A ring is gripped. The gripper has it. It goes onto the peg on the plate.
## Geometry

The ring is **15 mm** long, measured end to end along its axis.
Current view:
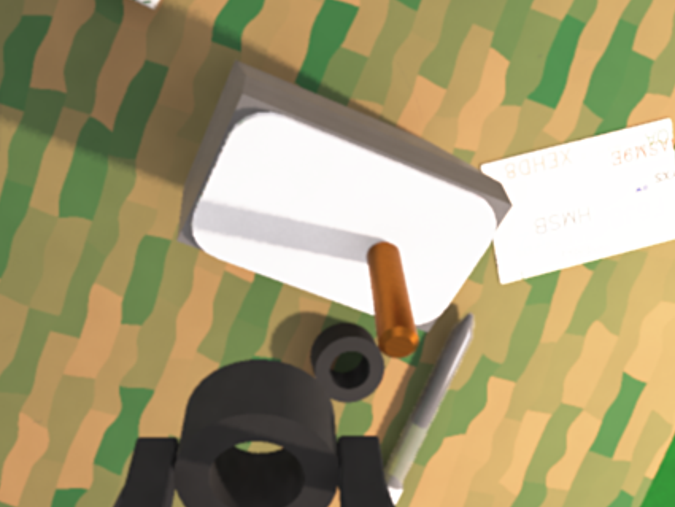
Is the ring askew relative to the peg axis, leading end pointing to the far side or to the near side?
Far side
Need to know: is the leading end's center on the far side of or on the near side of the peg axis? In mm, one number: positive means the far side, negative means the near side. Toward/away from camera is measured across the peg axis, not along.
-17.8
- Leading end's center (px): (260, 419)
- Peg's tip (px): (399, 347)
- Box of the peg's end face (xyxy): [384, 336, 413, 357]
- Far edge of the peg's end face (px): (399, 357)
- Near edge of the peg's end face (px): (399, 336)
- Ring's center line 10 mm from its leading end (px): (257, 457)
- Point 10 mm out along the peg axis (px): (404, 375)
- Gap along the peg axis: 38.1 mm
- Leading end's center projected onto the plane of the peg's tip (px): (267, 297)
